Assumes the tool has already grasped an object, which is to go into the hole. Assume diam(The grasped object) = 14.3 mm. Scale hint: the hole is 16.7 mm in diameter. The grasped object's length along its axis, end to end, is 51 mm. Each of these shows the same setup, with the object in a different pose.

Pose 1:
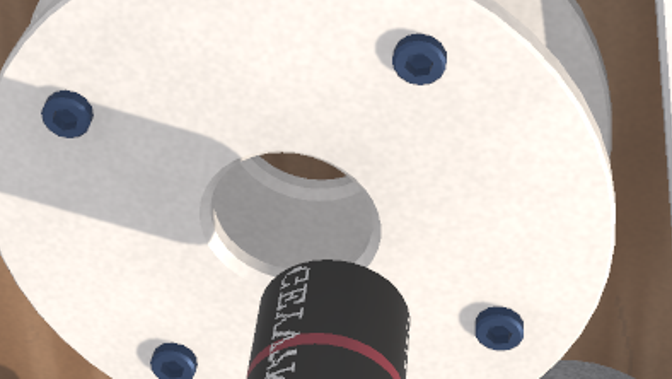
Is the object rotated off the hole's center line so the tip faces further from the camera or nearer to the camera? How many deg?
0°
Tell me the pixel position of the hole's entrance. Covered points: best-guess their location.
x=289, y=224

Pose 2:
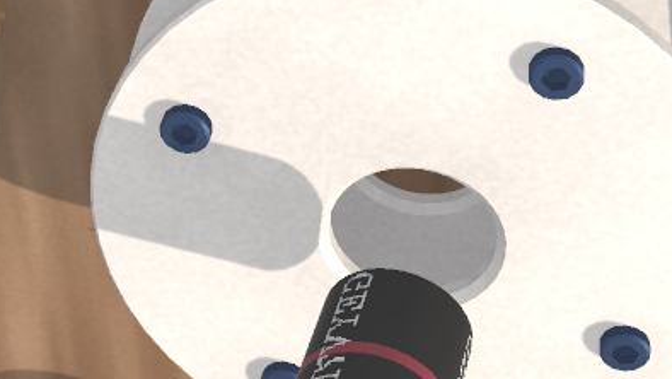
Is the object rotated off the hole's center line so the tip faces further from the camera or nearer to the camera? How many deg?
Nearer, 2°
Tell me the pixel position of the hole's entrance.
x=411, y=241

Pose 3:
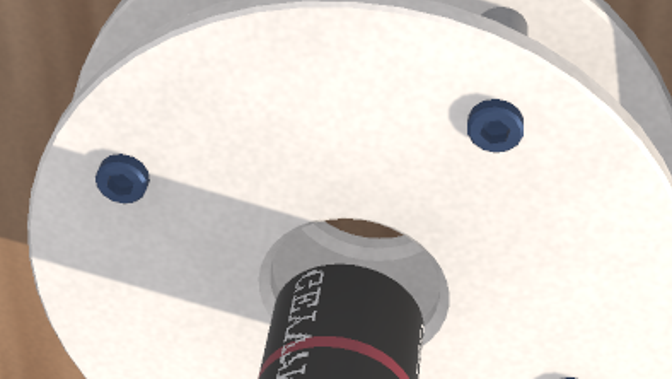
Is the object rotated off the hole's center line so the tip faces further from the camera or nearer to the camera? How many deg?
0°
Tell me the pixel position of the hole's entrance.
x=353, y=292

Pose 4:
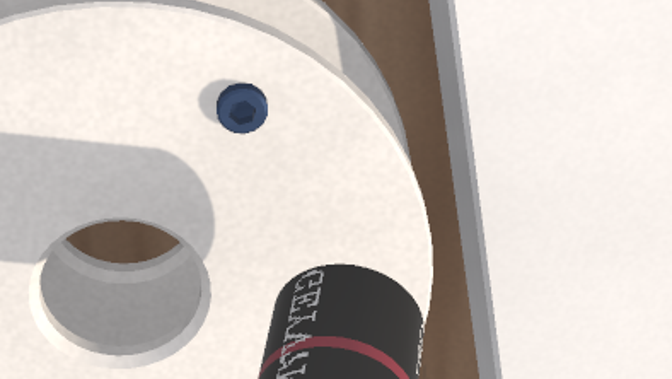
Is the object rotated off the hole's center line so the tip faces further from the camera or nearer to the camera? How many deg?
Nearer, 7°
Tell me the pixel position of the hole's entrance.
x=120, y=295

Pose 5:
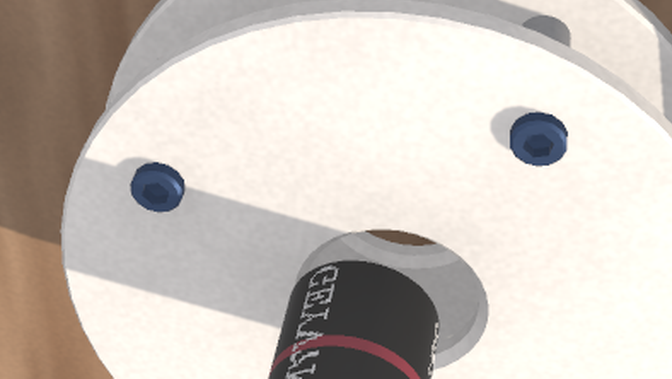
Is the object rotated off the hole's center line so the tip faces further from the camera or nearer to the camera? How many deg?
Nearer, 1°
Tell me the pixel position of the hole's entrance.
x=390, y=303

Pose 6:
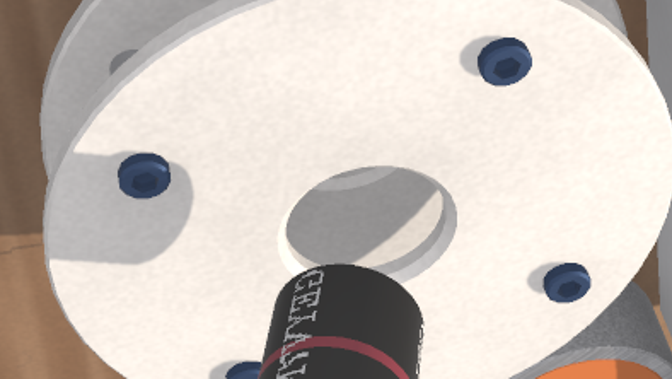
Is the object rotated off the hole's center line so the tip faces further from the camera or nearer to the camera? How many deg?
Further, 9°
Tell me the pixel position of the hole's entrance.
x=367, y=231

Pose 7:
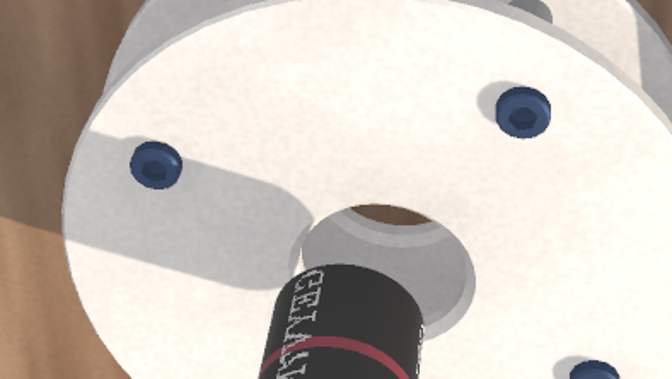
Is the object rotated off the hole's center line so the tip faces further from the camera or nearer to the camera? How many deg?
0°
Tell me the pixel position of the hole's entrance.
x=381, y=276

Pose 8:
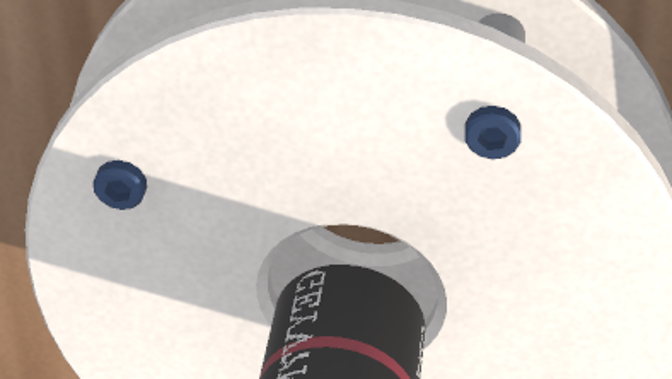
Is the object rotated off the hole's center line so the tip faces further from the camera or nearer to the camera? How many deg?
0°
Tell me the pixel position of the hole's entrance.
x=350, y=298
